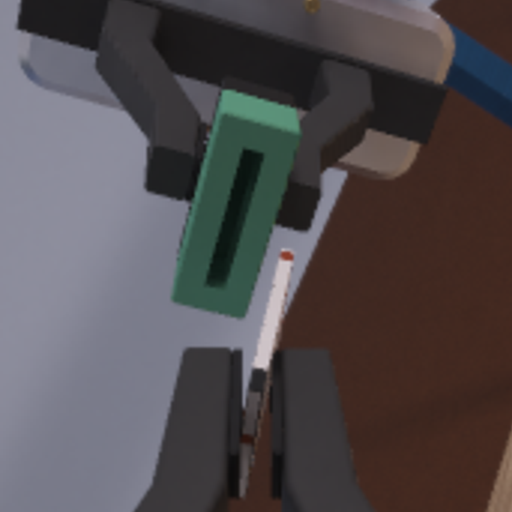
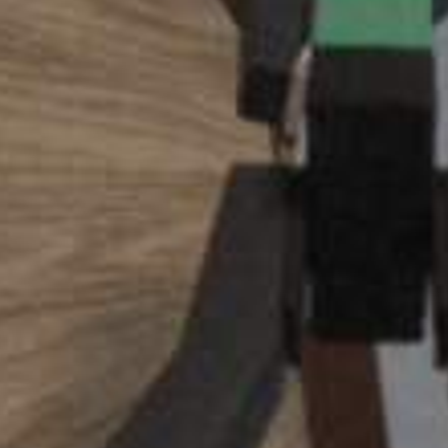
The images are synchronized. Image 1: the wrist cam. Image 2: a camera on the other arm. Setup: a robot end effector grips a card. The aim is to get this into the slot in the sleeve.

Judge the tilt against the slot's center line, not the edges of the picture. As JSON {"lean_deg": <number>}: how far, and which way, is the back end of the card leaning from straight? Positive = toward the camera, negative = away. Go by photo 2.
{"lean_deg": -14.7}
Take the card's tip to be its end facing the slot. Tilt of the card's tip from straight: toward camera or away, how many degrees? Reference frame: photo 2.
Toward, 14.7°
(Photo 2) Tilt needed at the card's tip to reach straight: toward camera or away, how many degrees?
Away, 14.7°
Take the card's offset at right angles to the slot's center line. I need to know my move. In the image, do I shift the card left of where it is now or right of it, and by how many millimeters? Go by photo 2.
Right of it, 10.3 mm
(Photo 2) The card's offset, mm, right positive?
-10.3 mm
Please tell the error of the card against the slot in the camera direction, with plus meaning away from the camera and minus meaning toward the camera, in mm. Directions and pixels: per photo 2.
+11.5 mm
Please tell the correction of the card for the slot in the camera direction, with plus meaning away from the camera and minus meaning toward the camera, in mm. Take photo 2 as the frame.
-11.5 mm
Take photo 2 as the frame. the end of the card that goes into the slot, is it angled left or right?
left
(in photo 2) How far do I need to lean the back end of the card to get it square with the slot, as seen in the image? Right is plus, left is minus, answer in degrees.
-7.4°
